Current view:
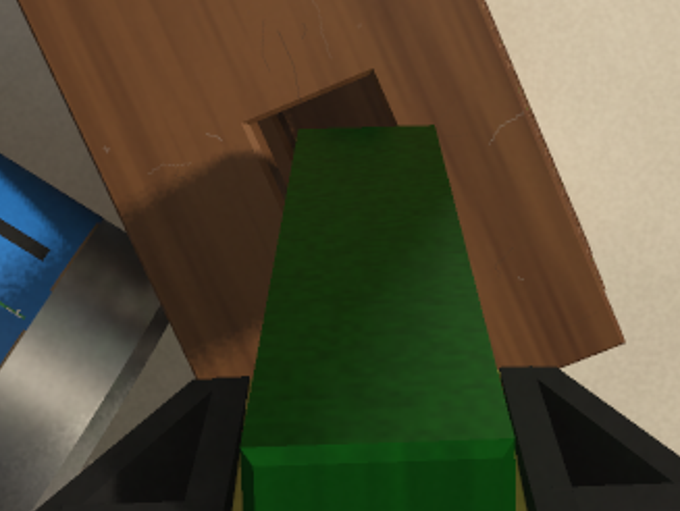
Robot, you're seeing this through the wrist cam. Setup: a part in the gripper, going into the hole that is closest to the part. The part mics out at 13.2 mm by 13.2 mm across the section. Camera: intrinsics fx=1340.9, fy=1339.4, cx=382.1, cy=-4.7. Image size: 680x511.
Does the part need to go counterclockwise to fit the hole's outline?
Yes

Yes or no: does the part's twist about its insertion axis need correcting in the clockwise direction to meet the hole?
No

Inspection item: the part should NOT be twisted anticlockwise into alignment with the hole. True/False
False

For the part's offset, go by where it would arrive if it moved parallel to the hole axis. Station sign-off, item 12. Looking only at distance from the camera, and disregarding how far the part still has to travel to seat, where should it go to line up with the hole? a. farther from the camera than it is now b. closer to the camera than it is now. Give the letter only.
b

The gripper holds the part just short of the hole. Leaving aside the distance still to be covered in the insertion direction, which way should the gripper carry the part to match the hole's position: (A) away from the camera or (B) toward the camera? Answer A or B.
B

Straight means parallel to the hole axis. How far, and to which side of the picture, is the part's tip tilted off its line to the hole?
2.4° to the left

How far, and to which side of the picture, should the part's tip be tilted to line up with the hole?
2.4° to the right

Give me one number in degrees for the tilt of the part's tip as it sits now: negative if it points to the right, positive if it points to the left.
+2.4°

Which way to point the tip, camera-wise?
Toward the camera.

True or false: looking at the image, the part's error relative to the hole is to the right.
True

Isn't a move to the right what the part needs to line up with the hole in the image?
No

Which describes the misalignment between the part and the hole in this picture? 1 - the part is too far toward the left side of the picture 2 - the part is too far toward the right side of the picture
2
